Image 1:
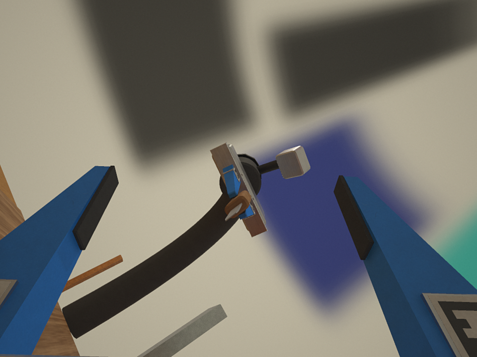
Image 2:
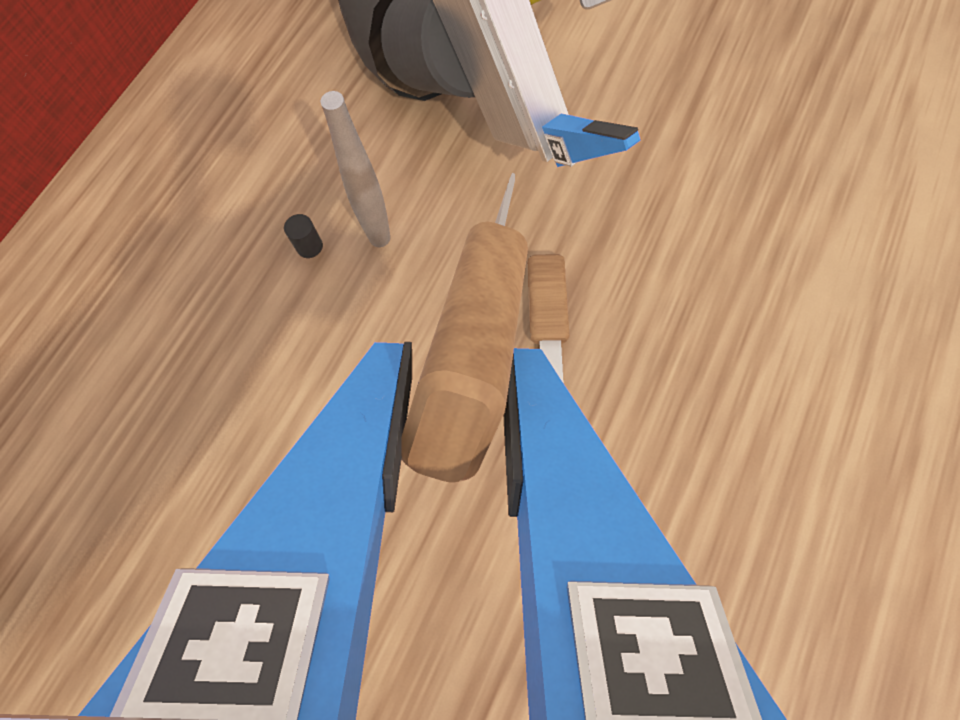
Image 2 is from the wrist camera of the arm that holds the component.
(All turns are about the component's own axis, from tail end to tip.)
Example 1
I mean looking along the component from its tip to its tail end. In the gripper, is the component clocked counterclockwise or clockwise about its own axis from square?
Counterclockwise
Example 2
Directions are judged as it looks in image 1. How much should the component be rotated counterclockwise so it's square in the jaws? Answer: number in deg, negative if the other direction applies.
-13
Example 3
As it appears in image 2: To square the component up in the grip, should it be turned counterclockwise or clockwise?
Counterclockwise
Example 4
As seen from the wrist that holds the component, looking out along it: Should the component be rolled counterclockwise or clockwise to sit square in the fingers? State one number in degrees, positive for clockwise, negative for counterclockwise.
-13
